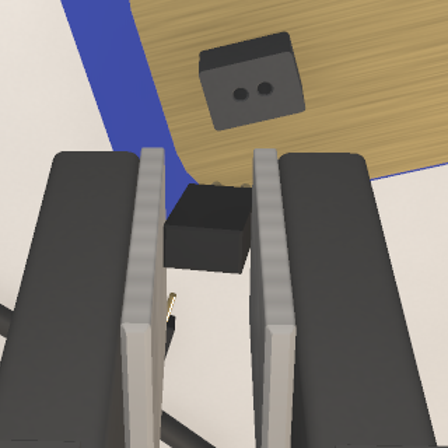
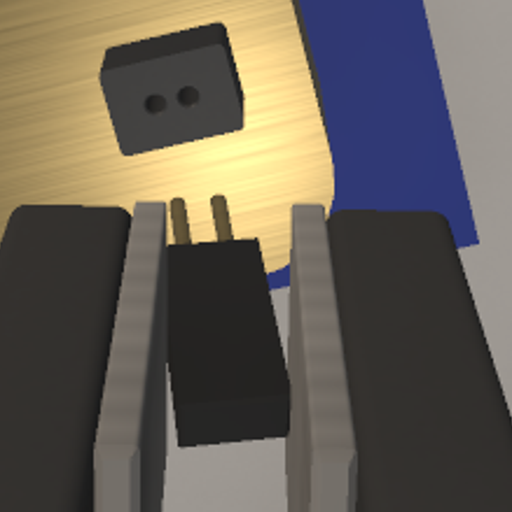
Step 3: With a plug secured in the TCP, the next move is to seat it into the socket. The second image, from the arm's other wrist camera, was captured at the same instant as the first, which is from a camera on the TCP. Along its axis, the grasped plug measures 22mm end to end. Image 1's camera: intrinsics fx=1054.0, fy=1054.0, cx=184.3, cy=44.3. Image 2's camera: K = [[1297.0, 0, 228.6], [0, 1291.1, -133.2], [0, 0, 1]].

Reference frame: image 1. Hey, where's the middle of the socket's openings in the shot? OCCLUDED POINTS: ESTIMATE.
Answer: [252, 92]

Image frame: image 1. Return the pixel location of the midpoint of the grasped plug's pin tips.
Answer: [231, 187]

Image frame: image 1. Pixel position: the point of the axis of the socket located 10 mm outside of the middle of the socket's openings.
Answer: [255, 127]

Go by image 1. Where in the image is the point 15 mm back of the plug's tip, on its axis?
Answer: [212, 227]

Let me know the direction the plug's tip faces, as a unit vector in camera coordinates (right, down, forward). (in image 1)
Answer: [0.18, -0.15, 0.97]

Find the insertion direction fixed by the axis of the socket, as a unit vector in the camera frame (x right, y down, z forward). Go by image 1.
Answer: [0.02, -0.42, 0.91]

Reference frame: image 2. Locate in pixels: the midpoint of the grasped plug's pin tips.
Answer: [197, 201]

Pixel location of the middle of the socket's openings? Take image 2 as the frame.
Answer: [172, 101]

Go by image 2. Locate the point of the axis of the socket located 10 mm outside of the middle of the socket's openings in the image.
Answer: [166, 142]

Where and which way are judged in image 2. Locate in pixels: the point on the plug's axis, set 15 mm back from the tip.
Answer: [221, 342]

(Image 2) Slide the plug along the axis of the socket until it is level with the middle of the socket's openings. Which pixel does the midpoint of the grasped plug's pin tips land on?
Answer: [204, 93]

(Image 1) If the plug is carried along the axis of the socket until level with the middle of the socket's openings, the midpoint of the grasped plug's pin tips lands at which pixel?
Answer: [228, 97]

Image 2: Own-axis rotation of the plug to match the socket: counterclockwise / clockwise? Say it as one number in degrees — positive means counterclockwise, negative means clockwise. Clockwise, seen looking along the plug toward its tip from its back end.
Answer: 15

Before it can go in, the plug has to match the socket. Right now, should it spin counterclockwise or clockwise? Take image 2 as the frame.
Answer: counterclockwise

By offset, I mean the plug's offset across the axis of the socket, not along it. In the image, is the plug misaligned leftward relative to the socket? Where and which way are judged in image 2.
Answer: No

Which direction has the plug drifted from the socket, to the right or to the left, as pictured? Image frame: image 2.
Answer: It has drifted to the right.

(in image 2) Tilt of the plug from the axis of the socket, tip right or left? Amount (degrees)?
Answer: 10° left

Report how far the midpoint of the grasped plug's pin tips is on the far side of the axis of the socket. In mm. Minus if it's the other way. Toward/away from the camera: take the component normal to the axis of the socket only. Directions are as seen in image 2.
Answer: -1.1

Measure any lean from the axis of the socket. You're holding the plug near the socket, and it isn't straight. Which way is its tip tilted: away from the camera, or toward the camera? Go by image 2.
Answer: toward

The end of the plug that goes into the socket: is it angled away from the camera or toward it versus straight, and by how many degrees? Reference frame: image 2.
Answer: Toward the camera, 16°

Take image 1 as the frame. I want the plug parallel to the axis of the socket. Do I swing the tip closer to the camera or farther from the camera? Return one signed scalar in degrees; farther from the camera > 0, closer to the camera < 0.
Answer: -17

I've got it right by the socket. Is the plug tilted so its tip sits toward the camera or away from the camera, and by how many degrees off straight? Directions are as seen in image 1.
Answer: Tip away from the camera, 17°
